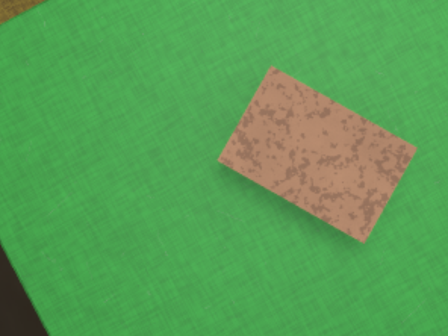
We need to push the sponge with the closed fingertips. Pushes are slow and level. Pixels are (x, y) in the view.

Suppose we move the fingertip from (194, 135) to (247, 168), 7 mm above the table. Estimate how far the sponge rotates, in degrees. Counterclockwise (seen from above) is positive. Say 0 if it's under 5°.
14
